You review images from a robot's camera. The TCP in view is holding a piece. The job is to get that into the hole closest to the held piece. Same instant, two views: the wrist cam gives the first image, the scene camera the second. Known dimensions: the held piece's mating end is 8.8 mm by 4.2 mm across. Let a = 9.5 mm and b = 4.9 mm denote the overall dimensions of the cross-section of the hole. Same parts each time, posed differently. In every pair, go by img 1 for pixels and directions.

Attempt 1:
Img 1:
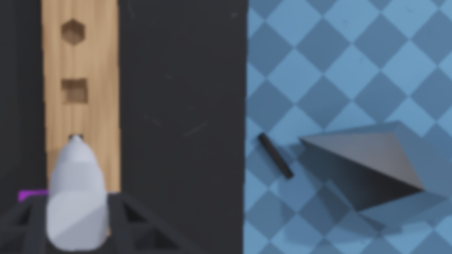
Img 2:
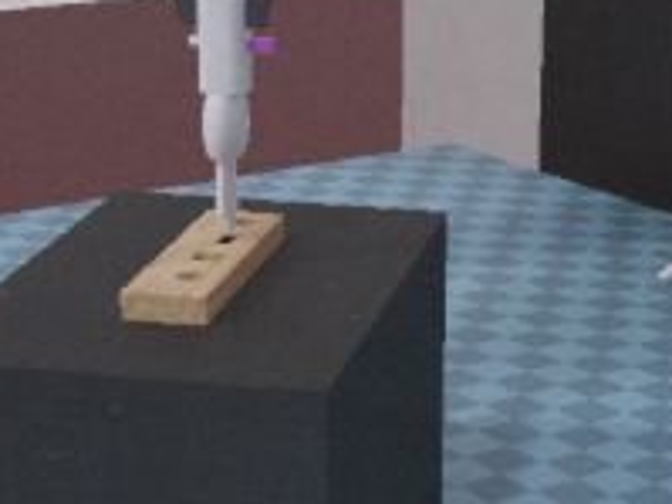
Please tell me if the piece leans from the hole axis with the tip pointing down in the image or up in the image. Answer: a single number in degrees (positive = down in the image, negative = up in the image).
0.0

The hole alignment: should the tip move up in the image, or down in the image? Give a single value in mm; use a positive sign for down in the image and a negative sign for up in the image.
0.0

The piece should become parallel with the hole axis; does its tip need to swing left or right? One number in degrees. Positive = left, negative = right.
0.0

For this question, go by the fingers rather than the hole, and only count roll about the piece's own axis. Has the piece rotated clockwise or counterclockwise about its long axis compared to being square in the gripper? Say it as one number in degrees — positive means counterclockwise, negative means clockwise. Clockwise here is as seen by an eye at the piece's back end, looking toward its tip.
0.0
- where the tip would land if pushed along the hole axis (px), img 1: (75, 148)

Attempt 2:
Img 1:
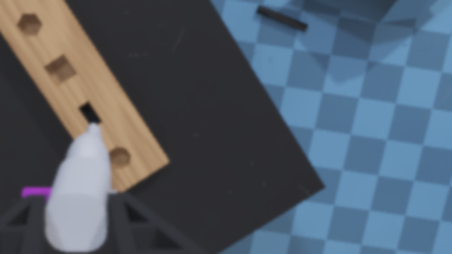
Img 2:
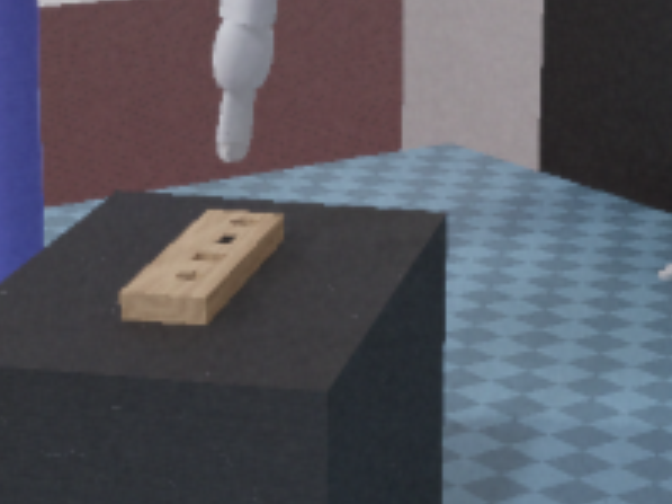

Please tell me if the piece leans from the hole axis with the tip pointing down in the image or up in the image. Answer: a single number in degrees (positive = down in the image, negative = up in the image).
-3.5

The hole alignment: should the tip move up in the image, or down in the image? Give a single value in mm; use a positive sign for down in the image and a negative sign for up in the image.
-2.9

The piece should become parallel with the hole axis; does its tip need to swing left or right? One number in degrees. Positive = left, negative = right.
5.8

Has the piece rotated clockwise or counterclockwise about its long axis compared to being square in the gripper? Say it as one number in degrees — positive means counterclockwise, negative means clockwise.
0.1
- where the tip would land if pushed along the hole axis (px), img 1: (92, 122)

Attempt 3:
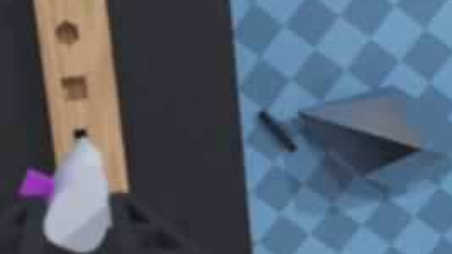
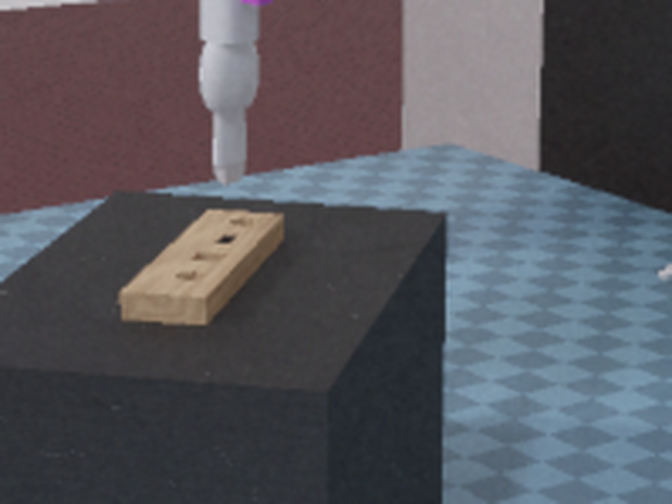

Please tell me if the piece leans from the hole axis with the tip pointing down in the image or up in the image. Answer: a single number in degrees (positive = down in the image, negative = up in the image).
0.3

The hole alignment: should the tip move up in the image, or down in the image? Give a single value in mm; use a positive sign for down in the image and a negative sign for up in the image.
0.9

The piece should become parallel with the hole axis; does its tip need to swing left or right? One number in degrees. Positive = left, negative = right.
0.4

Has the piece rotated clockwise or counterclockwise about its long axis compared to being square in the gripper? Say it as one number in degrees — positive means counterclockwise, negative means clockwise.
-24.4
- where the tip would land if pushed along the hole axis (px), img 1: (77, 139)

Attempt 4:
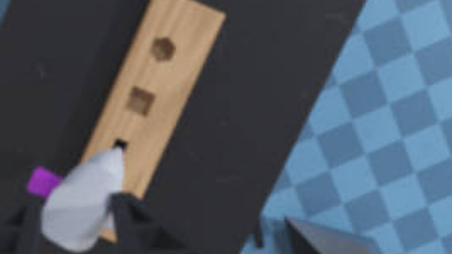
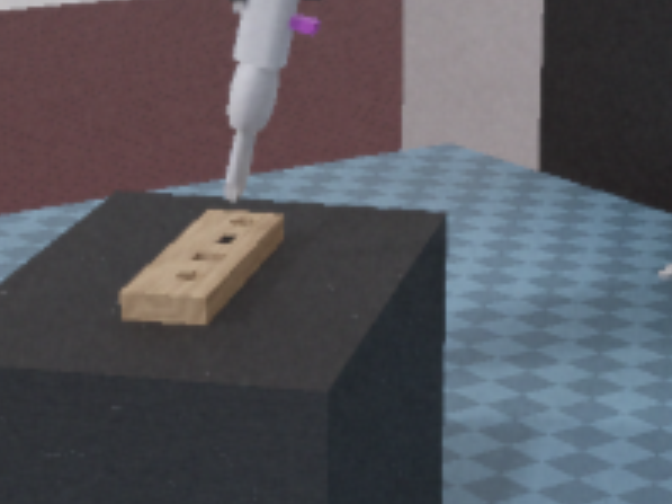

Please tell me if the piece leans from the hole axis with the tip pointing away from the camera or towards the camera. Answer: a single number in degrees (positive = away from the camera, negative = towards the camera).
6.7

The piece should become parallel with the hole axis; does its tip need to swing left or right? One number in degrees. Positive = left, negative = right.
9.2

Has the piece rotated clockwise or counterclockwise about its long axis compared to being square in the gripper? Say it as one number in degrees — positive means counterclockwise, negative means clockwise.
-26.9
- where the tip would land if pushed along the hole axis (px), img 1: (111, 152)

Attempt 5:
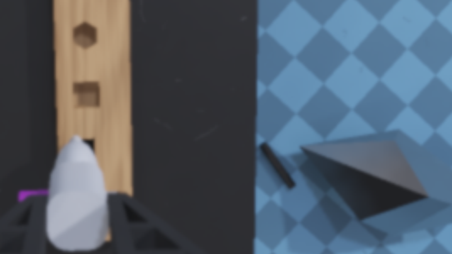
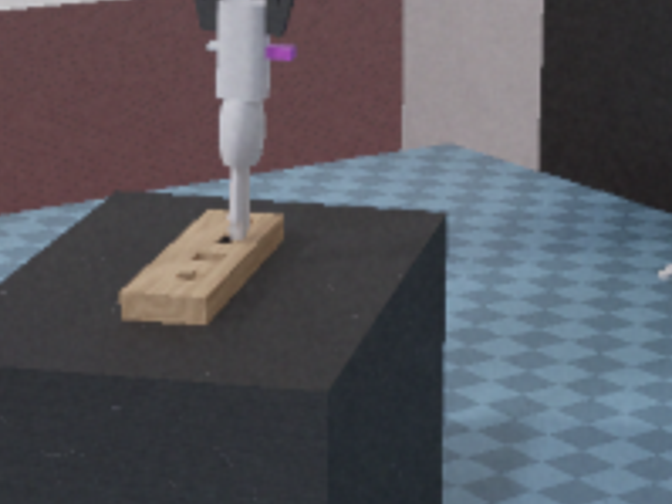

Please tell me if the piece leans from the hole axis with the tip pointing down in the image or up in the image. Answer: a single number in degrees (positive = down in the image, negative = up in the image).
-1.9

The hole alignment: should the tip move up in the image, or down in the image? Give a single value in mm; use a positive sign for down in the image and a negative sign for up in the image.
0.9

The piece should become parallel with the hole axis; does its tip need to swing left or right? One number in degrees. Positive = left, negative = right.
1.4

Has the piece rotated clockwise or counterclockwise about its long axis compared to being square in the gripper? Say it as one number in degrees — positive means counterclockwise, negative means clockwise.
0.0
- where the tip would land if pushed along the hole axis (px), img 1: (75, 149)
